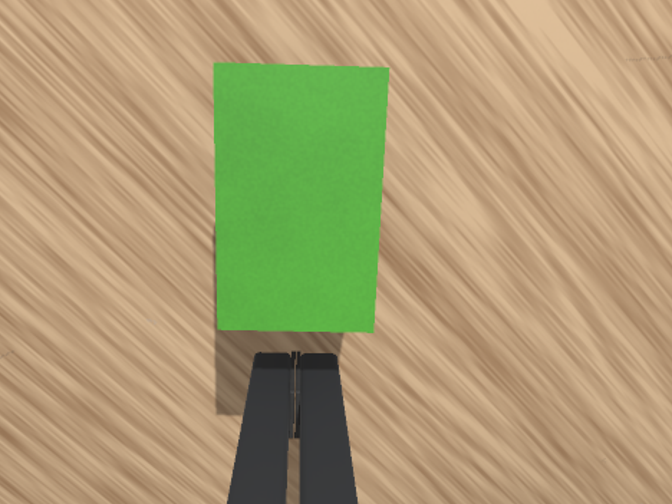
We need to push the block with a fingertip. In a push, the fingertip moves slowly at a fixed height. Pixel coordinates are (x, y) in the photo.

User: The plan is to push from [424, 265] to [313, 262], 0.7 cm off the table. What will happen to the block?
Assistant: It slides, and turns clockwise by about 30° (seen from above).
